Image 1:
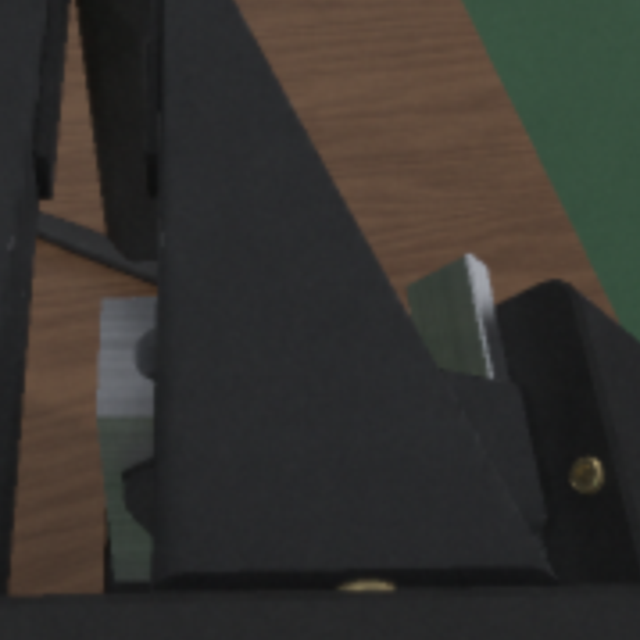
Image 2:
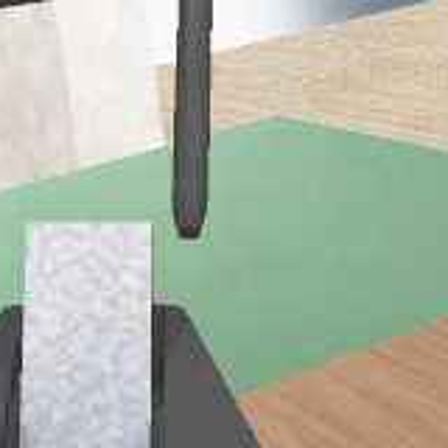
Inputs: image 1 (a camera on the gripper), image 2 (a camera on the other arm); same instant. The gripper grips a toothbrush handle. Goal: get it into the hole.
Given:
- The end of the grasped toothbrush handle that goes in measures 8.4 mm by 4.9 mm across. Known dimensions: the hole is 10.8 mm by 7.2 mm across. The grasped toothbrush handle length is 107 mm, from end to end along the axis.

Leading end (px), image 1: (144, 251)
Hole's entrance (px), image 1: (181, 353)
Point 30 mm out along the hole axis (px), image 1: (172, 177)
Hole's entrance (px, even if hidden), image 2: (94, 242)
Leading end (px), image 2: (188, 234)
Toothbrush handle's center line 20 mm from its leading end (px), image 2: (192, 95)
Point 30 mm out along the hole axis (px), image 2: (98, 29)
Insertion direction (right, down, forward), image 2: [0.00, 0.96, -0.30]
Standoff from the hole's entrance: 2.3 mm
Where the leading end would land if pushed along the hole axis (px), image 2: (188, 250)
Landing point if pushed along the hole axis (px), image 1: (144, 263)
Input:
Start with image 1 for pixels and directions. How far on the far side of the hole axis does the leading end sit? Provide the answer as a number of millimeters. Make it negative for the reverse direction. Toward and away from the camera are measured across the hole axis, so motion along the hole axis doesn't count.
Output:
12.4
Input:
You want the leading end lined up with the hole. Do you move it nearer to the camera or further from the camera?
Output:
Nearer
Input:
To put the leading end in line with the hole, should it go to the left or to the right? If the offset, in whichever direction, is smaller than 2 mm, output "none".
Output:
Right
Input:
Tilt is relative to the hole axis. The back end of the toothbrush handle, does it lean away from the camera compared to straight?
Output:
Yes
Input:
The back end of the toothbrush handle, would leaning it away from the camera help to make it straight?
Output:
No
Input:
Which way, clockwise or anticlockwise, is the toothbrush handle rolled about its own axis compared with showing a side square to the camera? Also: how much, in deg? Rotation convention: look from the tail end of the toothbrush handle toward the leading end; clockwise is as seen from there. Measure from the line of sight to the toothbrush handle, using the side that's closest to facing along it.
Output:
6 degrees clockwise
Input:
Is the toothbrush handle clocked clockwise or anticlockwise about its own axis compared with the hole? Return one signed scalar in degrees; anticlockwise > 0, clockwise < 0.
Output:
0
